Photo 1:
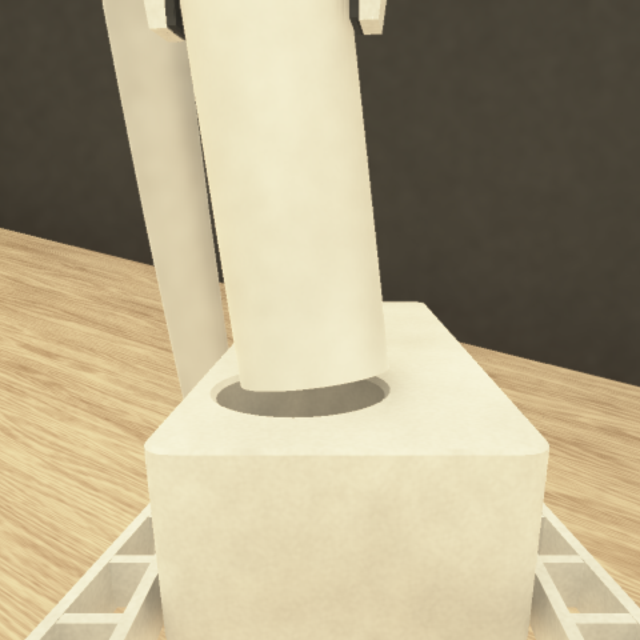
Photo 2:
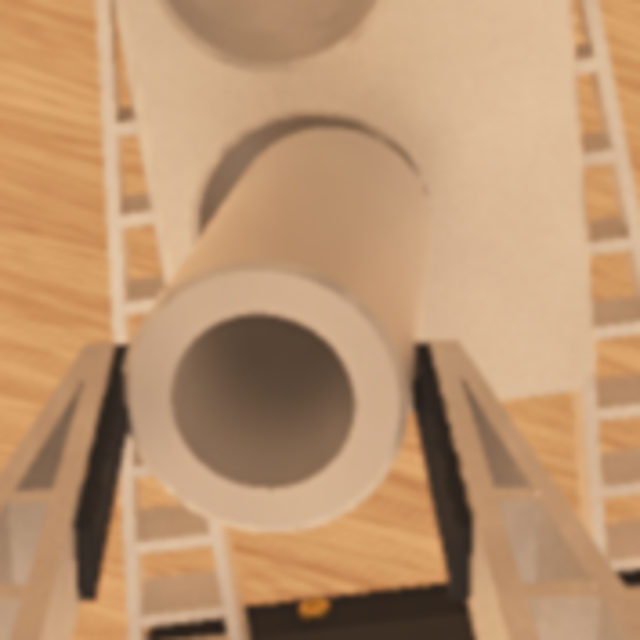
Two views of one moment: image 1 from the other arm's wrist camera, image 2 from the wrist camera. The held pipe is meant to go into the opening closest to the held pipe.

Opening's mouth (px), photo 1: [301, 388]
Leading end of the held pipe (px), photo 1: [315, 375]
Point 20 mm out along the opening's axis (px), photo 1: [298, 265]
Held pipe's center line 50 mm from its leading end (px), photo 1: [272, 47]
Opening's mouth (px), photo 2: [311, 227]
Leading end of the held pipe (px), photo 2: [330, 227]
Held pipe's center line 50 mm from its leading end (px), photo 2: [278, 360]
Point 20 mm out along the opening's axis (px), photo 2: [315, 286]
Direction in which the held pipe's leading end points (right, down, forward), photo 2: [0.14, -0.28, 0.95]
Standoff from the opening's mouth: 2.1 mm
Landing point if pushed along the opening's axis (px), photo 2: [330, 222]
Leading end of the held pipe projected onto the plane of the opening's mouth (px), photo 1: [315, 387]
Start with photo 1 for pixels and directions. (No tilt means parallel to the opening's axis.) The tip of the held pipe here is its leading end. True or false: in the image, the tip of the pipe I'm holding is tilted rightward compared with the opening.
True
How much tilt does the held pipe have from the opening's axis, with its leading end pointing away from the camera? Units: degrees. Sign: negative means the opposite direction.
-7
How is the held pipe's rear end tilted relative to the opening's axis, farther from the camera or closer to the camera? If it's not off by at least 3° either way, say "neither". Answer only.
Farther
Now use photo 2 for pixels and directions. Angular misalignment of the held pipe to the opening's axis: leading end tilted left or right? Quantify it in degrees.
Right, 7°
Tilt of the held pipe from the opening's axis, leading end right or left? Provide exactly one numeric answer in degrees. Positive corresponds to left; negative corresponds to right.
-7
